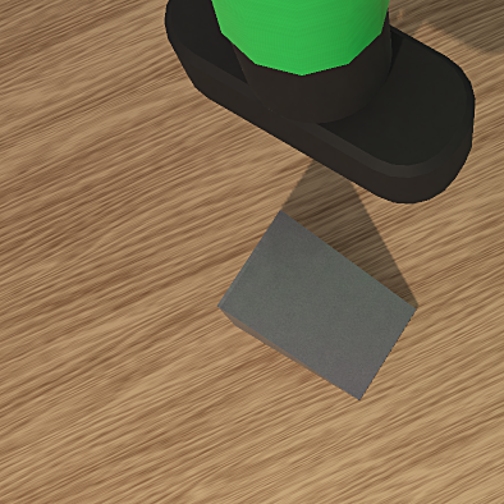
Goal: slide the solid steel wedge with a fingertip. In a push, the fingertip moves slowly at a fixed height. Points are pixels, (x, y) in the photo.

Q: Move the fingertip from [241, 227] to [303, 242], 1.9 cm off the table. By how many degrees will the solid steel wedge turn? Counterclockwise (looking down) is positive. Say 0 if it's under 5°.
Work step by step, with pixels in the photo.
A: In the photo, it goes mostly right.
The center of mass is at [304, 300].
The push's line passes above the center of mass.
Pushing right, above the center of mass, turns it clockwise.
Answer: -25
